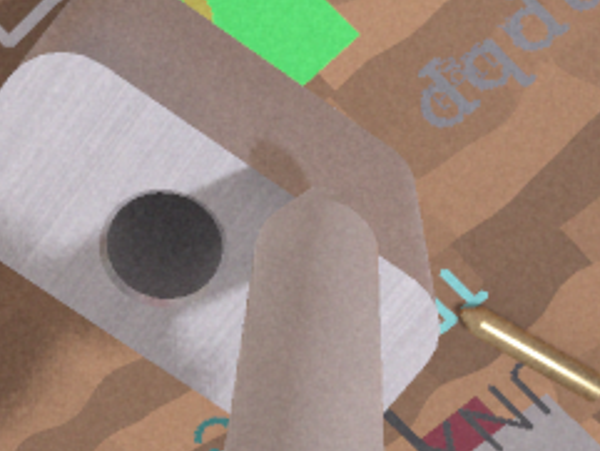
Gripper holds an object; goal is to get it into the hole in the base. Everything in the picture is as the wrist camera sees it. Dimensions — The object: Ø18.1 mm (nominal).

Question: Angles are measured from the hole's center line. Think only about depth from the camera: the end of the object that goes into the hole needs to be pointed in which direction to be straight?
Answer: Away from the camera
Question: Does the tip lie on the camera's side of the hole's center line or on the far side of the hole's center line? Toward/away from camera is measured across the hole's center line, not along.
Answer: Camera's side
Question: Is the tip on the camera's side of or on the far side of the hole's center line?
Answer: Camera's side
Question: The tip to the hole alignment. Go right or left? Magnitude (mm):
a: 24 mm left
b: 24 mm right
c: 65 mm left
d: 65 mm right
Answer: a
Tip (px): (319, 198)
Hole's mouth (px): (163, 249)
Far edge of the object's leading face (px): (317, 210)
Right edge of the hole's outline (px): (221, 258)
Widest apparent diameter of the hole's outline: 117 px
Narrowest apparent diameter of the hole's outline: 106 px
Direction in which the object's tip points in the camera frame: [0.09, -0.33, 0.94]
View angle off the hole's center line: 28°
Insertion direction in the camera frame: [0.06, -0.25, 0.97]
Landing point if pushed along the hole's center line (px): (319, 192)
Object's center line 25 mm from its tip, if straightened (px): (319, 274)
